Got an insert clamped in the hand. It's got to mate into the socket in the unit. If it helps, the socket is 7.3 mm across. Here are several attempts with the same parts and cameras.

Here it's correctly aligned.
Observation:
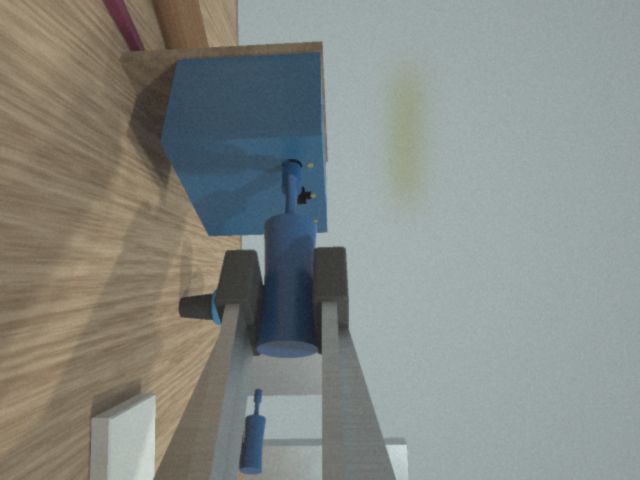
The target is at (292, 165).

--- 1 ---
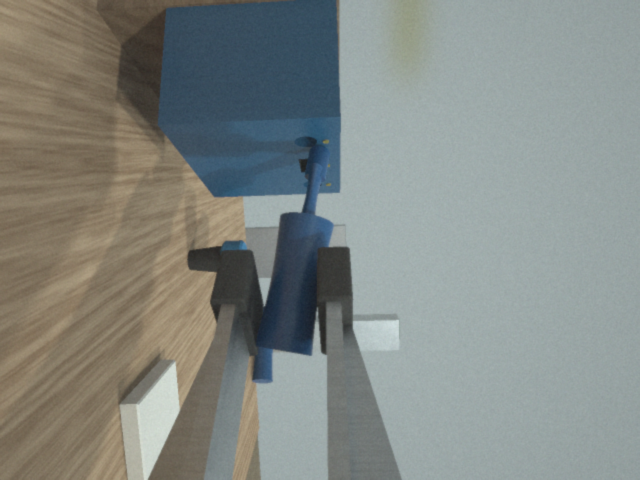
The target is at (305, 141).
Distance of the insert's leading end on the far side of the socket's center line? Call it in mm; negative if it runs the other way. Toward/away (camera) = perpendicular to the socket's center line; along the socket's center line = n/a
5

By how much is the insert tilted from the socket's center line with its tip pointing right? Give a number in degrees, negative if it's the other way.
11
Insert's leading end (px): (320, 149)
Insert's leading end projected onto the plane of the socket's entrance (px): (320, 147)
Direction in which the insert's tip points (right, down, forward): [0.17, -0.96, 0.23]

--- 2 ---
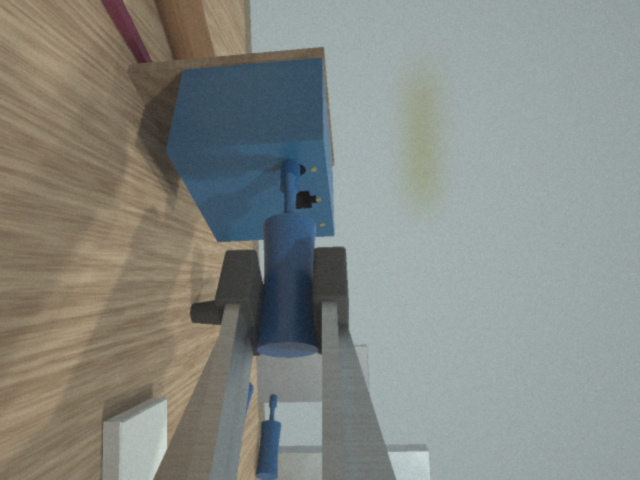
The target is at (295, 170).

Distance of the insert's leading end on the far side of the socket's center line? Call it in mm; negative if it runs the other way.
-3

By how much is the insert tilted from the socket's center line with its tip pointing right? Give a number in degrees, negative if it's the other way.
-1
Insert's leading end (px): (290, 165)
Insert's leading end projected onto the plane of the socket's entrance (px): (290, 164)
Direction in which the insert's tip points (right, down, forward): [-0.01, -0.88, 0.47]

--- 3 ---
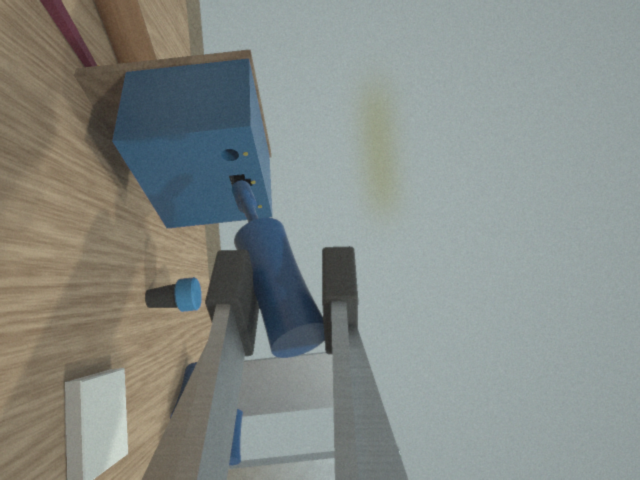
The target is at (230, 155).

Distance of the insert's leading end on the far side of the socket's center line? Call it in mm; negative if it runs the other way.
-11

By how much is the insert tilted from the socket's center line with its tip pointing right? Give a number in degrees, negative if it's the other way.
-14
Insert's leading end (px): (240, 187)
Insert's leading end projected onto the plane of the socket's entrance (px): (239, 135)
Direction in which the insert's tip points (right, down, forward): [-0.35, -0.73, 0.59]

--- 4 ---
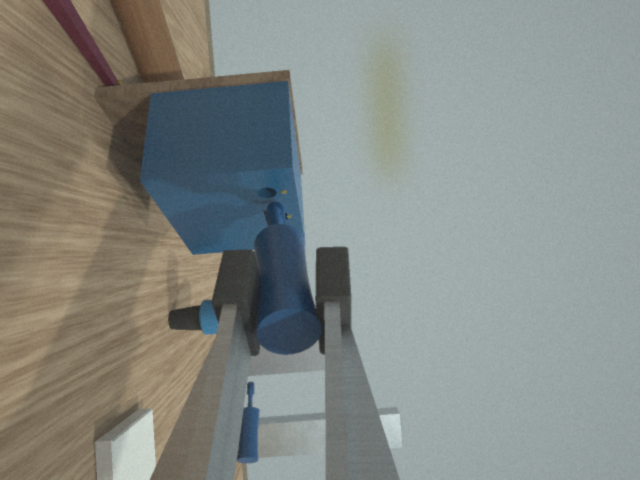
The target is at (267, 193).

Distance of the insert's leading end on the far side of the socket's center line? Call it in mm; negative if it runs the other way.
6

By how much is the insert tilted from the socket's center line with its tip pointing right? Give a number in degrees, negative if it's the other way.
-2
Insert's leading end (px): (275, 208)
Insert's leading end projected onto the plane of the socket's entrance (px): (275, 200)
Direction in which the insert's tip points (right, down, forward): [-0.12, -0.57, 0.81]

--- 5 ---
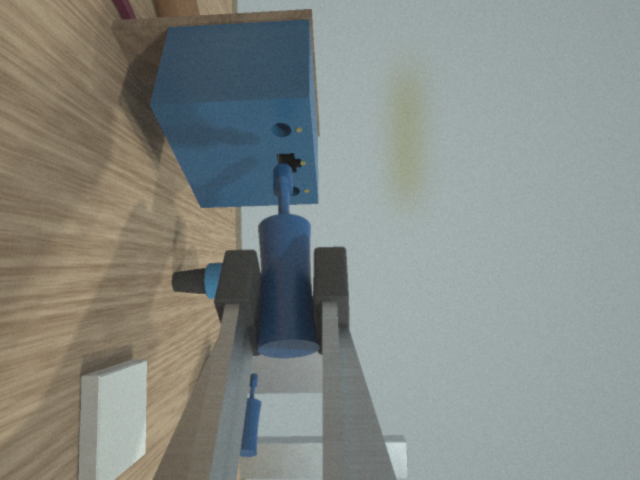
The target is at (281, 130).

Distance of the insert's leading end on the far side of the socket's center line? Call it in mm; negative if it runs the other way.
6

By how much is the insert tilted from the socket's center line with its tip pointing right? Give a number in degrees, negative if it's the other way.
-3
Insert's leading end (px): (282, 169)
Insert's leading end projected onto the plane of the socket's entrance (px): (283, 141)
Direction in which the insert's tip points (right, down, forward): [-0.06, -0.86, 0.50]

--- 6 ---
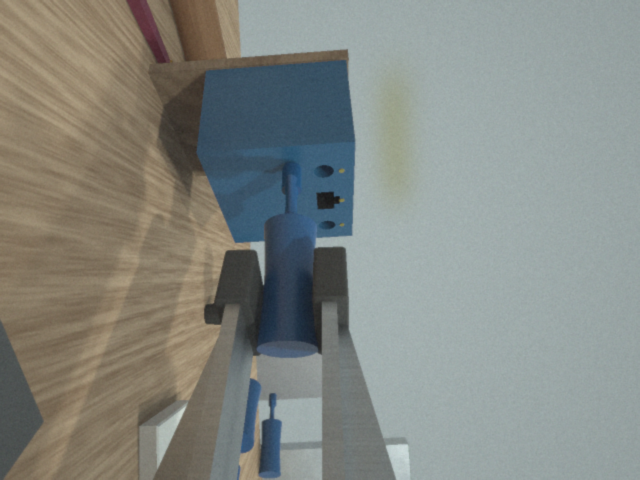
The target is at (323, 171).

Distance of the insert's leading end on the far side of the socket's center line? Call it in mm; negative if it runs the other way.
-4

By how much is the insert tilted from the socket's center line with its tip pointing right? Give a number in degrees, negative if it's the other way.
2
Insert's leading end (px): (292, 167)
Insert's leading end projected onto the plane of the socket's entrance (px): (291, 165)
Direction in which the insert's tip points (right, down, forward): [0.00, -0.87, 0.49]

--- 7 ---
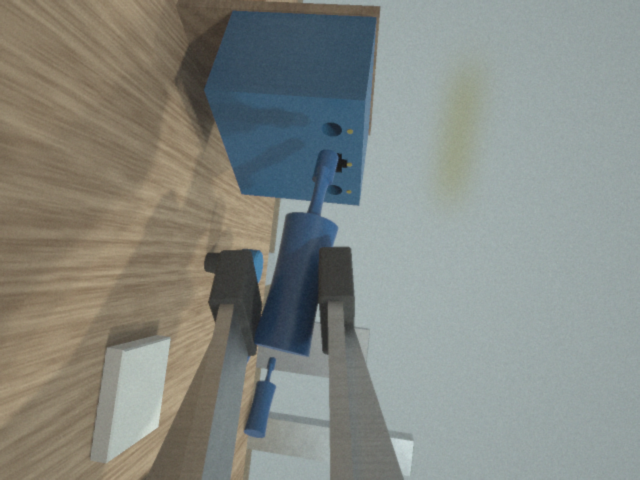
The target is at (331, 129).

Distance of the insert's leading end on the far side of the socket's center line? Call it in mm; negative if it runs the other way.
-2

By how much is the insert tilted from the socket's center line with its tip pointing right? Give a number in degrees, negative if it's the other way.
4
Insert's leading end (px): (328, 154)
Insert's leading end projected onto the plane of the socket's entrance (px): (333, 125)
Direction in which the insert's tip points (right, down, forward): [0.23, -0.93, 0.28]
